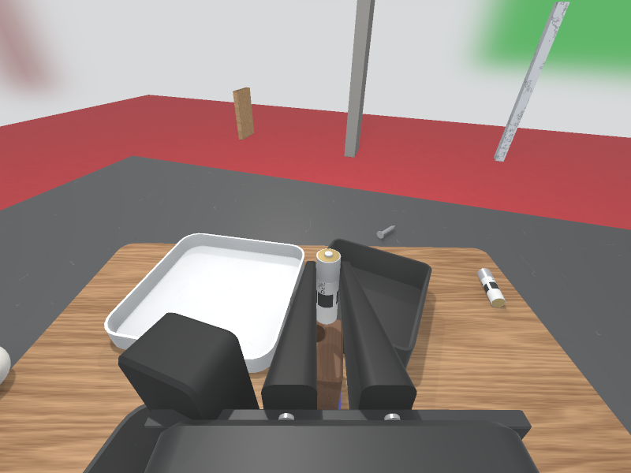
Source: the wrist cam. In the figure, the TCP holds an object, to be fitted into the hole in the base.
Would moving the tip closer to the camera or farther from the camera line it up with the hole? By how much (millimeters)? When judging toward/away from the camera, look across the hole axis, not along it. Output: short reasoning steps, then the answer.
Tip at [326, 316], hole at [314, 332]
Gap along the axis ≈ 14.7 mm
Pushed straight in, it lands at [325, 330]
Its miss has a component of 2.6 px farther from the camera
Scale that way ≈ 1.22 px/mm
Offset = 2.6 / 1.22 = 2.1 mm
=> closer, 2.1 mm

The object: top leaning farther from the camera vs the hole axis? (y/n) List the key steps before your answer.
Tip at [326, 316]
50 mm back along its center line: [328, 255]
If it were straight, that would be at [330, 258]
The difference has a component of 3.6 px farther from the camera
At about 1.11 px/mm, that's 3.6 / 1.11 = 3.2 mm
Its top leans asin(3.2 / 50) = 4° that way, so its tip points closer to the camera
=> yes

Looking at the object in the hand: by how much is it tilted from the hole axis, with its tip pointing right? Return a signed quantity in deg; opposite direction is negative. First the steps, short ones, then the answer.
Tip at [326, 316]
50 mm back along its center line: [328, 255]
If it were straight, that would be at [330, 258]
The difference has a component of 1.5 px left
At about 1.75 px/mm, that's 1.5 / 1.75 = 0.9 mm
Its top leans asin(0.9 / 50) = 1° that way, so its tip points right
=> 1
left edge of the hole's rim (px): [304, 331]
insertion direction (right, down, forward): [-0.02, 0.82, 0.58]
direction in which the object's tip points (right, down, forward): [-0.01, 0.85, 0.52]
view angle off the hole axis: 36°
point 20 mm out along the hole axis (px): [315, 313]
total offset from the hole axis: 7.4 mm
